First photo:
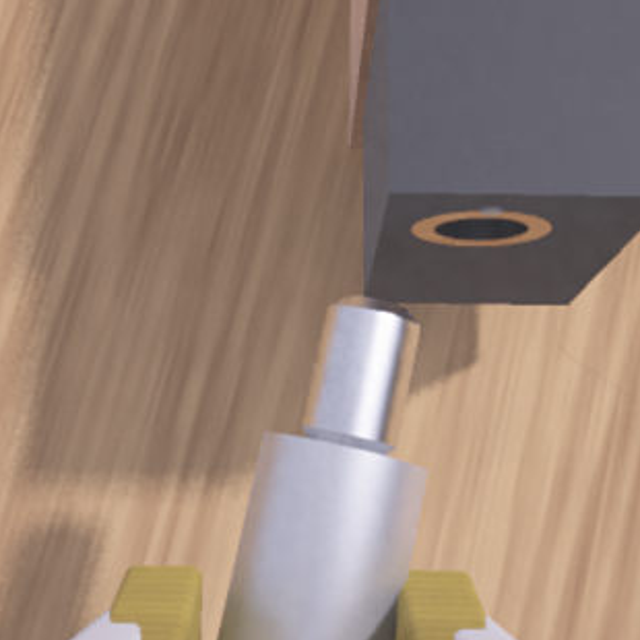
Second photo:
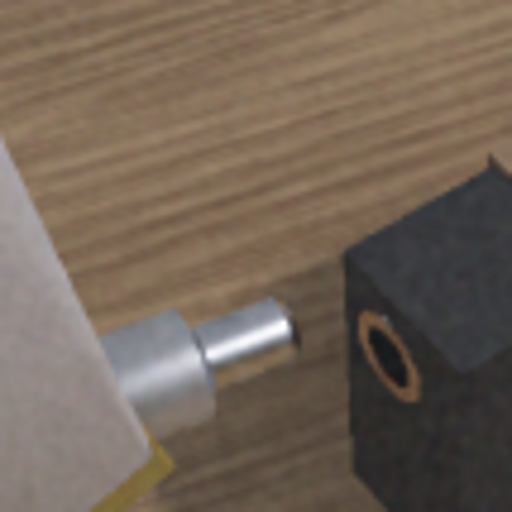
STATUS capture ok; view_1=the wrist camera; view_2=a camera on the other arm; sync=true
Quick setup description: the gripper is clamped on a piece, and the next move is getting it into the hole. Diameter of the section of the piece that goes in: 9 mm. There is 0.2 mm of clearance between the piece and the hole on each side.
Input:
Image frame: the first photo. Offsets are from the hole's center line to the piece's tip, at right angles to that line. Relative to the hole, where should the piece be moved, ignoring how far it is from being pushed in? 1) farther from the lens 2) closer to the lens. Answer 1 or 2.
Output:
1

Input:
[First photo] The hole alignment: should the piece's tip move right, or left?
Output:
right

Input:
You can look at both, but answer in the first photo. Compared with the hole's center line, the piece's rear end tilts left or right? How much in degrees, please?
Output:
12° left

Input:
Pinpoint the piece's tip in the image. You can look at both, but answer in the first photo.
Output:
(376, 304)

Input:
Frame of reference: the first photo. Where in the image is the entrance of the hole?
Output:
(481, 229)

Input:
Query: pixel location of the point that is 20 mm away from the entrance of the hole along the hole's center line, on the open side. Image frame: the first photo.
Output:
(487, 435)

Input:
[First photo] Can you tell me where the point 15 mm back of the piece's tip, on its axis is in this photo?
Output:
(343, 463)

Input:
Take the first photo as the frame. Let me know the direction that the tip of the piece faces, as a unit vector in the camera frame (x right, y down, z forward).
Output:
[0.22, -0.93, 0.28]

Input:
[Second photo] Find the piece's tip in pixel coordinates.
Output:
(291, 324)

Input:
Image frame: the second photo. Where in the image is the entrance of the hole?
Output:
(388, 357)

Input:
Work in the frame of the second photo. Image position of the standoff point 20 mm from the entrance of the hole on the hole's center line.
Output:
(264, 431)

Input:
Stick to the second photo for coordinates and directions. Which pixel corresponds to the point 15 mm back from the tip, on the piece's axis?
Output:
(186, 365)

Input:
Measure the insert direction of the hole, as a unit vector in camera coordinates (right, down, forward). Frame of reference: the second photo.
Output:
[0.79, -0.45, 0.41]

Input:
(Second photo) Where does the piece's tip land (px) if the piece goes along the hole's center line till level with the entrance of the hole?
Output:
(342, 295)

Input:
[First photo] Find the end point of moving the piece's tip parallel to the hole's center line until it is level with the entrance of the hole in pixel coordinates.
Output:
(376, 220)
